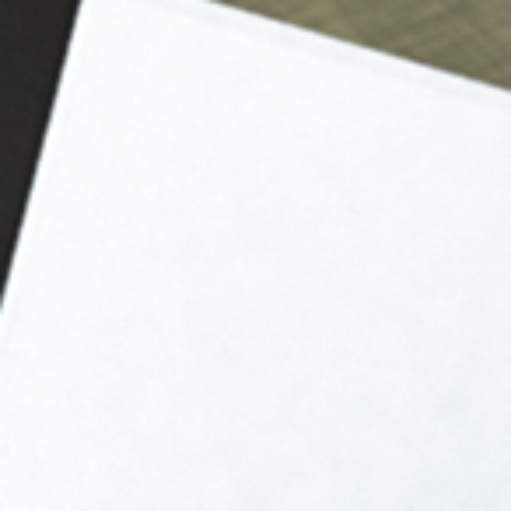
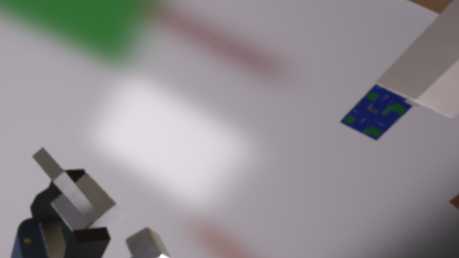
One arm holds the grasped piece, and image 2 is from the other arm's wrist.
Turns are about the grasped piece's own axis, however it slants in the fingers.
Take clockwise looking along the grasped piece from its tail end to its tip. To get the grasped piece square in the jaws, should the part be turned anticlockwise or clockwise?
Anticlockwise
